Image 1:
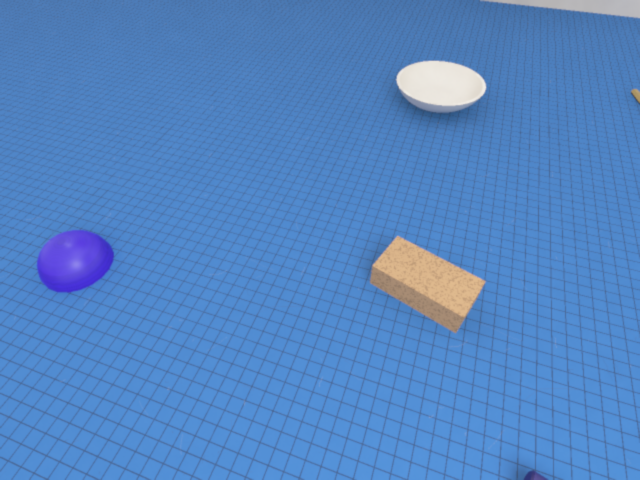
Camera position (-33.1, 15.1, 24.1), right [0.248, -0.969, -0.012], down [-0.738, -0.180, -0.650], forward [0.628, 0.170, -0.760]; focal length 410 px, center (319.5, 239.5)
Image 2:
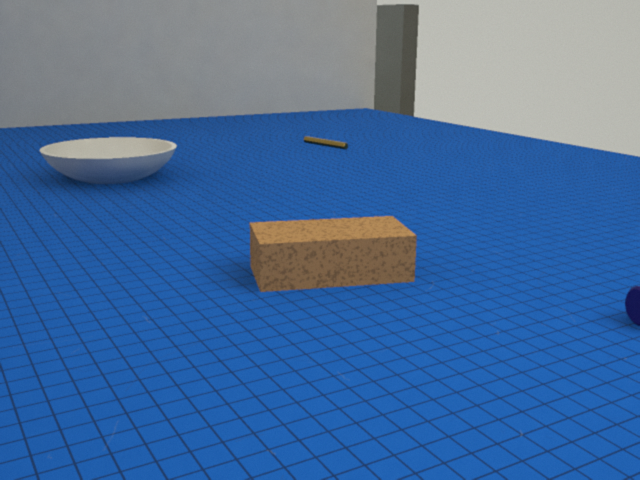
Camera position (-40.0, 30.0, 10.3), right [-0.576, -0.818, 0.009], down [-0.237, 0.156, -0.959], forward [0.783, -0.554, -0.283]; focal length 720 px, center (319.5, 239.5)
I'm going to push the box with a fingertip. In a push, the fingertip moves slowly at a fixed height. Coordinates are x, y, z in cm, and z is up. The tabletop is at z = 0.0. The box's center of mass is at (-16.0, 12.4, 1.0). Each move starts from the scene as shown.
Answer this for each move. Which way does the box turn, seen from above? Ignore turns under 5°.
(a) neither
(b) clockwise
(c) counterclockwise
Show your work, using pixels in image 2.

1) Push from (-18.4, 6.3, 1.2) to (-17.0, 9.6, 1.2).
Center of mass: (330, 251)
Path: (471, 239) to (394, 243)
Looking along the push, its line passes 0.1 cm right of the center of mass.
That leaves almost no lever to turn it.
Answer: a

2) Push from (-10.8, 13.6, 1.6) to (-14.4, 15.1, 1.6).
Center of mass: (330, 251)
Path: (247, 217) to (258, 240)
Looking along the push, its line passes 3.1 cm right of the center of mass.
Pushing on the right turns it counterclockwise.
Answer: c

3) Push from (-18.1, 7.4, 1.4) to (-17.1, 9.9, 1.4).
Center of mass: (330, 251)
Path: (448, 236) to (392, 239)
The line of the push goes through the center of mass.
That leaves almost no lever to turn it.
Answer: a
